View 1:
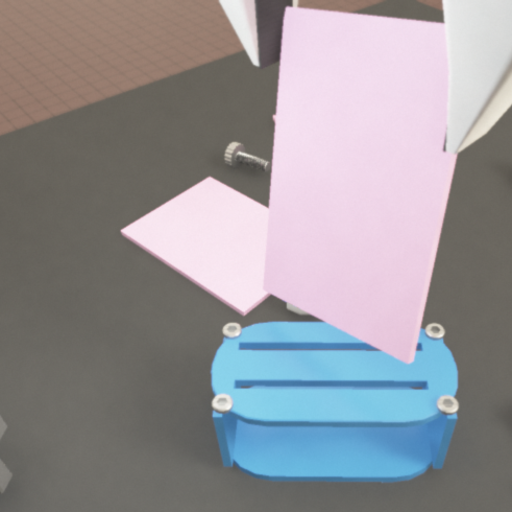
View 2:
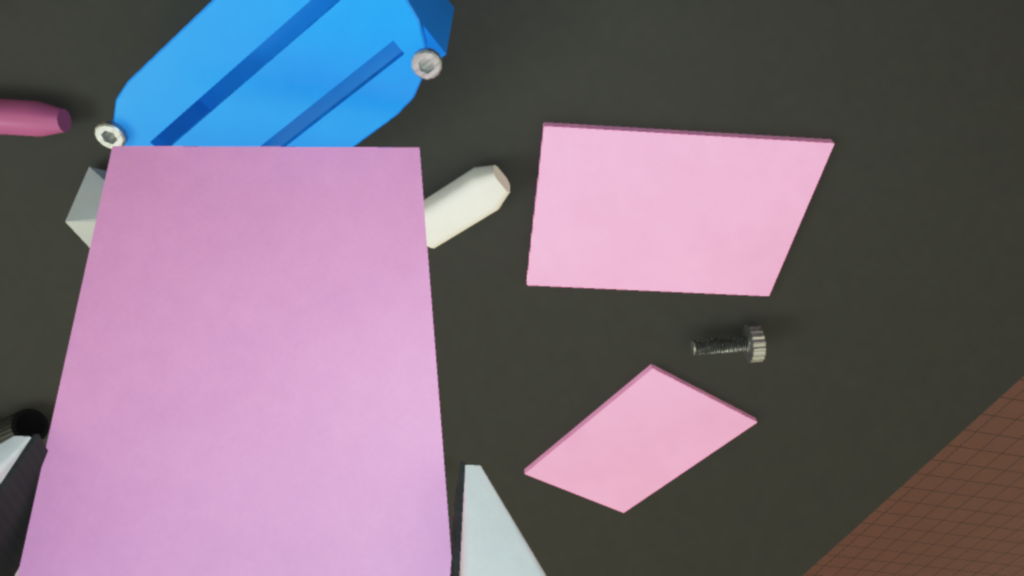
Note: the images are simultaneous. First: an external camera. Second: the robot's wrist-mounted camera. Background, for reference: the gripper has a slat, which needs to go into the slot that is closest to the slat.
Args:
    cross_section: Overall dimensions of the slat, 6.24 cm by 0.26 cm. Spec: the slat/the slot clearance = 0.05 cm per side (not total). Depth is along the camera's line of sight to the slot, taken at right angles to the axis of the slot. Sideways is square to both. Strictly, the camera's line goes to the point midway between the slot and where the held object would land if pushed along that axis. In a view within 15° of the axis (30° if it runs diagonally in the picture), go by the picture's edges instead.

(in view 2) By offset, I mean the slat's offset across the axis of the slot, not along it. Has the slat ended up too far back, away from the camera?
No

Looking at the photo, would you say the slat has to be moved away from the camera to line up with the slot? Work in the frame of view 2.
Yes

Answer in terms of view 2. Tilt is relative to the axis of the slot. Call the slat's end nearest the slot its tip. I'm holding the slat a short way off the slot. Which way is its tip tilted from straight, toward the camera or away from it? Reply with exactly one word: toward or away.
toward

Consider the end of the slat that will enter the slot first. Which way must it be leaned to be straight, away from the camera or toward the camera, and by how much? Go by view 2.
Away from the camera, 13°

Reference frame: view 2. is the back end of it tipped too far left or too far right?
right

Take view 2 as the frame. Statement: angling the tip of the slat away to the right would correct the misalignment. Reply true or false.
true

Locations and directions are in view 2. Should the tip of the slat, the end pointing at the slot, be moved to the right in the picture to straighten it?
Yes

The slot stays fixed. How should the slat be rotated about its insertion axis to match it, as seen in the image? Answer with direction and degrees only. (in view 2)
counterclockwise 43 degrees

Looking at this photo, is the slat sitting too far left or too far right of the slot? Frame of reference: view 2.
It's sitting too far left.

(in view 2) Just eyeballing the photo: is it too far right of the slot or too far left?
It's too far left.

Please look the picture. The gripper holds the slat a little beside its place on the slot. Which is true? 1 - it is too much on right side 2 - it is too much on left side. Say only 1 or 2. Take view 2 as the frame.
2
